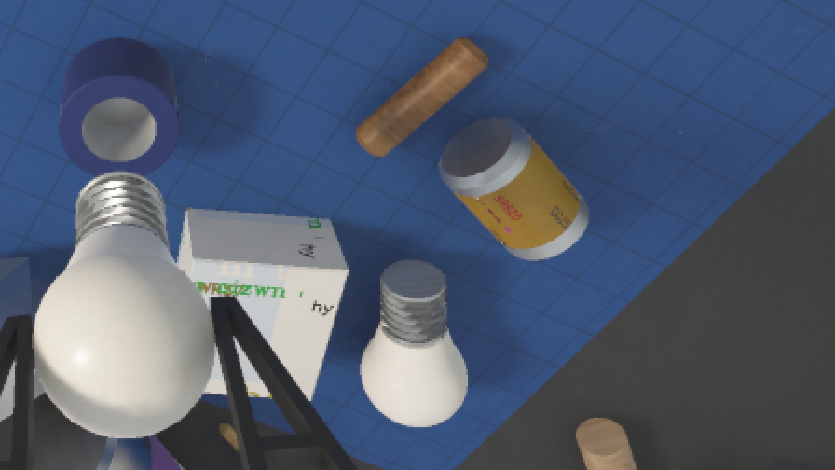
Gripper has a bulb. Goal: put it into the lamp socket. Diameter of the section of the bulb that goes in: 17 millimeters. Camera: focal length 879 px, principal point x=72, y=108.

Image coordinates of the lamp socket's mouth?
x=118, y=130
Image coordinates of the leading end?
x=120, y=205
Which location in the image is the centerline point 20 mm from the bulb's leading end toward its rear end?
x=122, y=275
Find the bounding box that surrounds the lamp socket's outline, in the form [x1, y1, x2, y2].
[81, 97, 156, 161]
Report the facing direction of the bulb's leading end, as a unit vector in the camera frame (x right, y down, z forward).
[0.03, -0.50, 0.86]
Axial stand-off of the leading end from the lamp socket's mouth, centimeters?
4.1 cm
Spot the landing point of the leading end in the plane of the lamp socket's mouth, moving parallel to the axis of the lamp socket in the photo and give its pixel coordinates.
x=118, y=101
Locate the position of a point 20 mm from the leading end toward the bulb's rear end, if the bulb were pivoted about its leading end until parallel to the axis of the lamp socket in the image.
x=121, y=273
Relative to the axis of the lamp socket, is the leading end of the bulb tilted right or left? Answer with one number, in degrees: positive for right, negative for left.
-0.2
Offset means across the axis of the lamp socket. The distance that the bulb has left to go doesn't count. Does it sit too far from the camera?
No.
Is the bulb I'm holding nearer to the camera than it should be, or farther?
It's nearer than it should be.
